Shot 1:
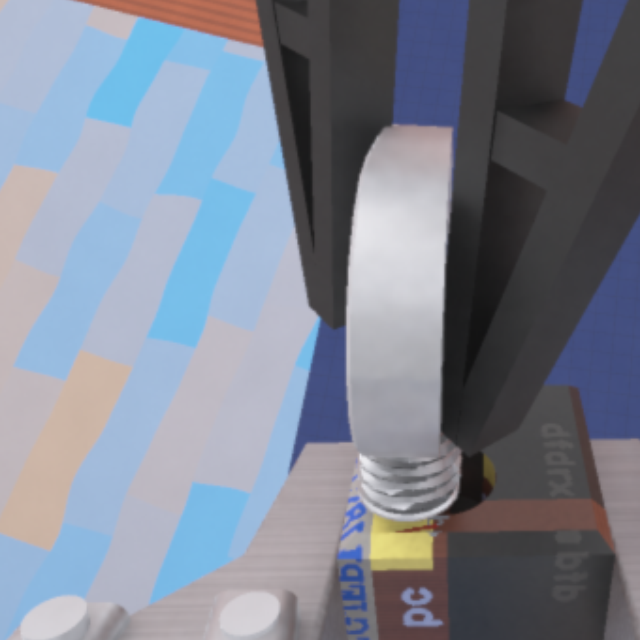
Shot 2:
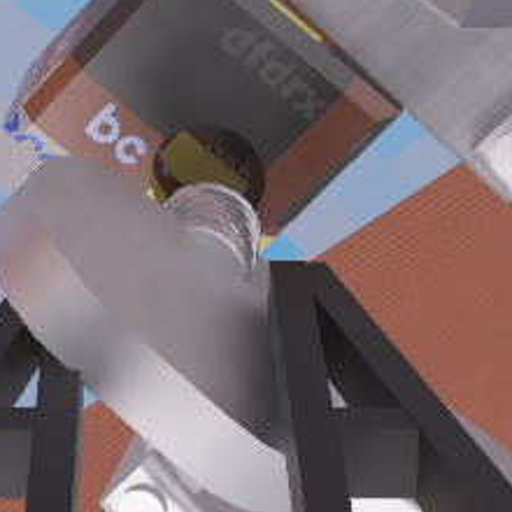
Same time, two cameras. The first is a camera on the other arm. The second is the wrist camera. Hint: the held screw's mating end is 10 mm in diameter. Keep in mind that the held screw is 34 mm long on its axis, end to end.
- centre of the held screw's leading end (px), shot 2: (208, 232)
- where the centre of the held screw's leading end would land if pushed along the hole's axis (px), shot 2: (209, 225)
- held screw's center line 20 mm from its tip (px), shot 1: (411, 301)
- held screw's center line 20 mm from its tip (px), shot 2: (175, 320)
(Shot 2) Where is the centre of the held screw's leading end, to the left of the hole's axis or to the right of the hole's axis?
right
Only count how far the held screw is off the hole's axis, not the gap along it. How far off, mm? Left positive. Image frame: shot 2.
-1.0 mm
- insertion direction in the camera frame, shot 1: [-0.01, 0.87, 0.49]
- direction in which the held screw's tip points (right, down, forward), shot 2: [0.16, -0.27, 0.95]
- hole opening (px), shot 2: (207, 178)
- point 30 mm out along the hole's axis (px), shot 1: (437, 202)
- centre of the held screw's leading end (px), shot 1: (408, 489)
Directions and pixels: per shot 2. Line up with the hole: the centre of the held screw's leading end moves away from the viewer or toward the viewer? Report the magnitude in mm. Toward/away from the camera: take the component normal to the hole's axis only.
4.5 mm toward
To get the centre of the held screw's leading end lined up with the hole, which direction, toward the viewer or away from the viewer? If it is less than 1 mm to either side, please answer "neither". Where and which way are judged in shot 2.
toward
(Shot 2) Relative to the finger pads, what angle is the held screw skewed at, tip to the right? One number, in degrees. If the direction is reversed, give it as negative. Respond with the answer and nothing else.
9
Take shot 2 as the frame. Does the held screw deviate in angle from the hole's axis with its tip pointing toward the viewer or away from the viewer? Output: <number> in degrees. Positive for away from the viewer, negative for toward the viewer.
5
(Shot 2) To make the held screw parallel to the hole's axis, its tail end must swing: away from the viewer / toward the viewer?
away
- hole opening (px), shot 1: (444, 476)
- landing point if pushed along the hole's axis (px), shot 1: (409, 500)
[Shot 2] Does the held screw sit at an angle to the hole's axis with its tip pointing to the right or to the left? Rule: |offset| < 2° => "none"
right
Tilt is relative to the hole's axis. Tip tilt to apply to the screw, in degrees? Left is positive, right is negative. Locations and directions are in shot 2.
+4°
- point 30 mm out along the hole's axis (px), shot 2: (174, 348)
